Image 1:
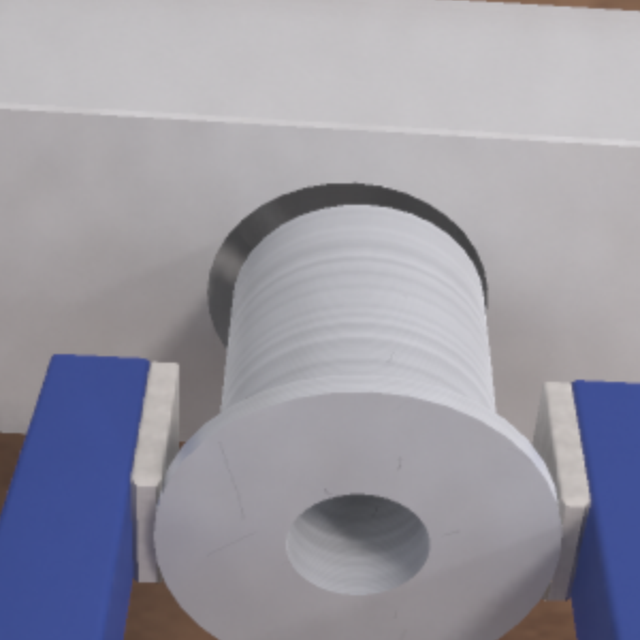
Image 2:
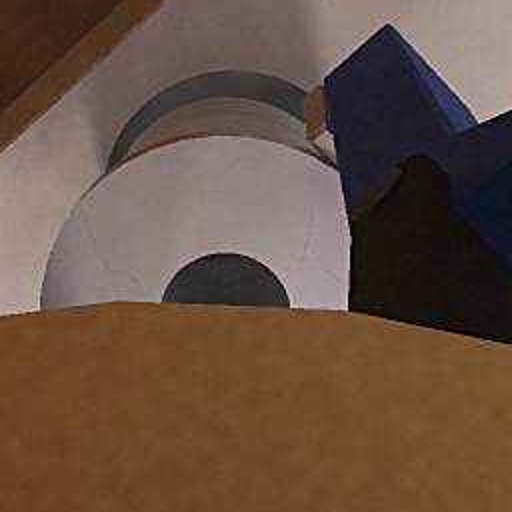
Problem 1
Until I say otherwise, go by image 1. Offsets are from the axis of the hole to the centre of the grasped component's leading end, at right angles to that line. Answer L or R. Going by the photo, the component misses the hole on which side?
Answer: R
